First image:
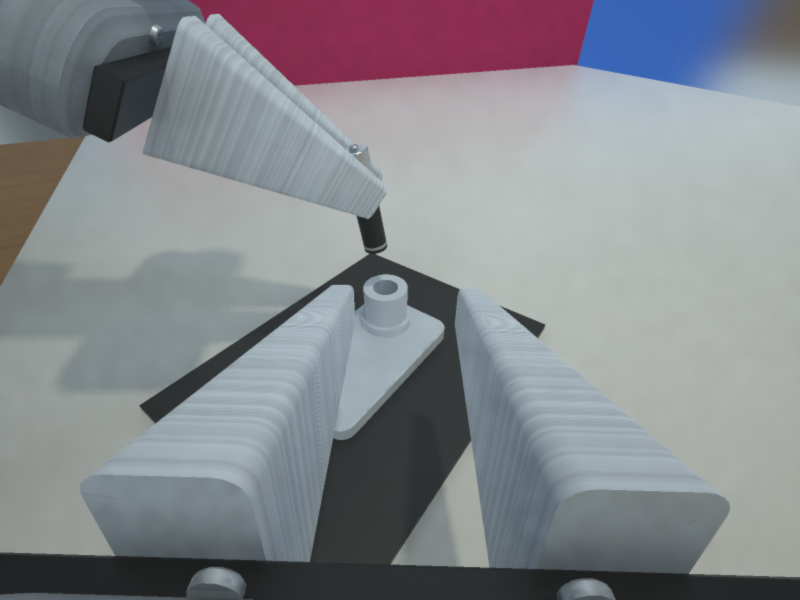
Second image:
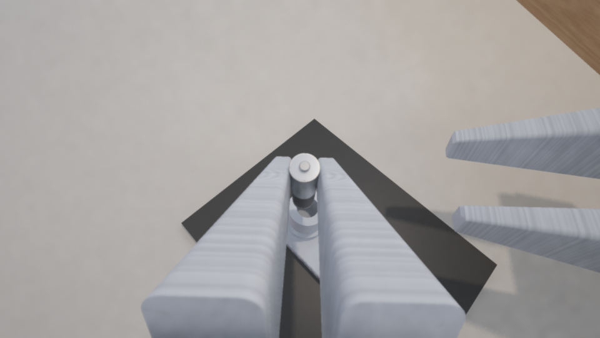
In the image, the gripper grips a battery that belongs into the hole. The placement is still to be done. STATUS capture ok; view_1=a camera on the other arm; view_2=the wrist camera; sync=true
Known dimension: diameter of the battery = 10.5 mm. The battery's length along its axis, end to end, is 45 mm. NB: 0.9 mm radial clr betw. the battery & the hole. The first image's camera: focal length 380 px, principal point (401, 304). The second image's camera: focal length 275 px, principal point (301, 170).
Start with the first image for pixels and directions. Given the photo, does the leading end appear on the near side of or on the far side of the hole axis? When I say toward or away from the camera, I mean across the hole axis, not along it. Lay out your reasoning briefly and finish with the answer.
The first image: leading end at (376, 248), hole at (385, 287)
The second image: leading end at (303, 198), hole at (307, 207)
Let g be the gap along the axis, d the offset away from the first image's camera, and s the offset to the right in the first image
s ≈ -3.8 mm
In the first image it looks 17.7 mm out along the axis: 0.8 g + 0.6 d + 0.01 s = 17.7
In the second image it looks -2.6 mm across the axis (right is positive): -1.0 d - 0.04 s = -2.6
Solving: g = 20.1 mm, d = 2.8 mm
Answer: Far side
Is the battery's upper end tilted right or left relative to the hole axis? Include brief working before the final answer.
Leading end at (376, 248)
30 mm back along its center line: (362, 184)
If it were straight, that would be at (373, 183)
The difference has a component of 11.5 px left
At about 2.49 px/mm, that's 11.5 / 2.49 = 4.6 mm
Its upper end leans asin(4.6 / 30) = 9° that way, so its leading end points right
Answer: Left
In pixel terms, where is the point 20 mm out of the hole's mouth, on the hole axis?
(384, 251)
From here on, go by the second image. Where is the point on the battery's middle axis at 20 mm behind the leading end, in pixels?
(303, 187)
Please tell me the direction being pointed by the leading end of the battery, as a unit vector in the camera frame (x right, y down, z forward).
[-0.01, 0.34, 0.94]
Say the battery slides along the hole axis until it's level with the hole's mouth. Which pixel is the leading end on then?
(302, 213)
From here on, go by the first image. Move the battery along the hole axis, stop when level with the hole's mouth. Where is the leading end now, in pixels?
(377, 284)
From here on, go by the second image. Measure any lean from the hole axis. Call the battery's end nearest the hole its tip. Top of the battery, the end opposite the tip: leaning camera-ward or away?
Camera-ward
